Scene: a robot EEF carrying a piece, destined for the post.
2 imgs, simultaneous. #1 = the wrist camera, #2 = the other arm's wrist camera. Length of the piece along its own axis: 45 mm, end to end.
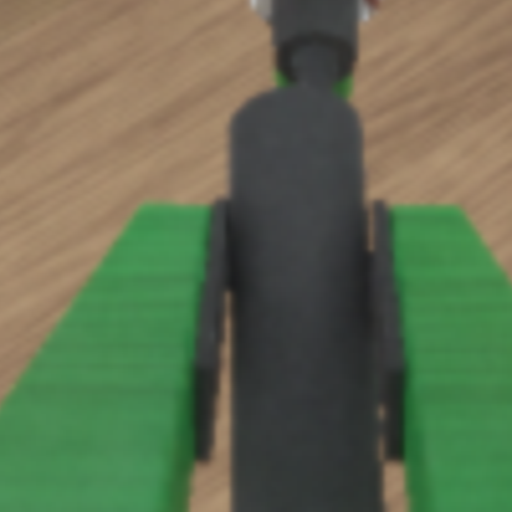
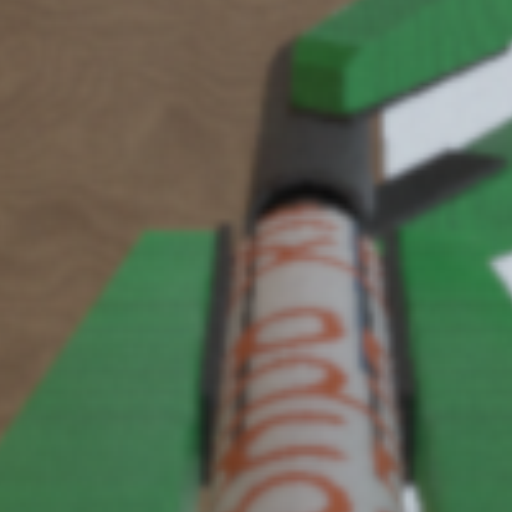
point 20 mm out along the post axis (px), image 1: (314,286)
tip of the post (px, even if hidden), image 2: (307,223)
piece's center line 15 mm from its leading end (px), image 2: (312,173)
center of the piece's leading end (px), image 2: (308,230)
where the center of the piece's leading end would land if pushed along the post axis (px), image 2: (308,241)
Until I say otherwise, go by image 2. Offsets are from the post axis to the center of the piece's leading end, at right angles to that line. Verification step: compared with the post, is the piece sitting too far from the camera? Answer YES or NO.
YES
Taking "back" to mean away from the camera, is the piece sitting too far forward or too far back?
too far back
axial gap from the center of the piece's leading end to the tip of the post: 2.9 mm
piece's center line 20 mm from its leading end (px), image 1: (301,310)
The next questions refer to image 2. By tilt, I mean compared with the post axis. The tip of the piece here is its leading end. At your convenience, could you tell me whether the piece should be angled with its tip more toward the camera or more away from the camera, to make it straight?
Toward
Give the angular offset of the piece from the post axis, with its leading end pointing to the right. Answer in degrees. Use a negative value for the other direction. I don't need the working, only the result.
-1
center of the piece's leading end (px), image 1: (295,127)
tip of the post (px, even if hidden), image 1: (315,103)
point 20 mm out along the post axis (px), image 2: (307,155)
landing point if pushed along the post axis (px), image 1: (295,102)
